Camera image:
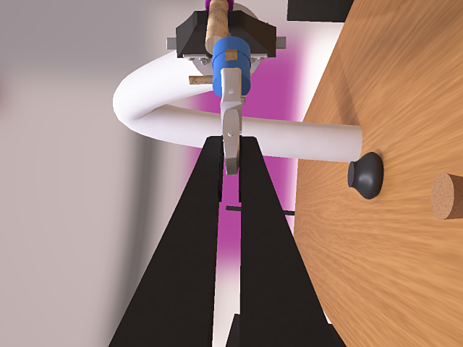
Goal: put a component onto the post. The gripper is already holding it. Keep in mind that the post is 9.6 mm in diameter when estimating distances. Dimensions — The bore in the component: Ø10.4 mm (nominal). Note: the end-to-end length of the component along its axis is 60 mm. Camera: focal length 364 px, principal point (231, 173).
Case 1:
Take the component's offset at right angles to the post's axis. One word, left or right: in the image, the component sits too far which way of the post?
right

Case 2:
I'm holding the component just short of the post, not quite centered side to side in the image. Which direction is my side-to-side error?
Rightward.

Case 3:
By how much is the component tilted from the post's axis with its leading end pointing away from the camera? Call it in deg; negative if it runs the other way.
-7

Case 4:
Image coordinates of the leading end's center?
(231, 51)

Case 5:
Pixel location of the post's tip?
(216, 45)

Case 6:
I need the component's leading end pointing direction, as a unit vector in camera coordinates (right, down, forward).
[0.00, -0.84, 0.54]

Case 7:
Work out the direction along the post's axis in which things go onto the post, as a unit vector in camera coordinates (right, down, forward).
[0.02, -0.77, 0.64]

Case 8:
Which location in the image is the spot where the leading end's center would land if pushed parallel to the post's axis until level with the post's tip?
(231, 47)

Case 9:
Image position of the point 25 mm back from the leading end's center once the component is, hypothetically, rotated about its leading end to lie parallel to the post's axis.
(230, 87)
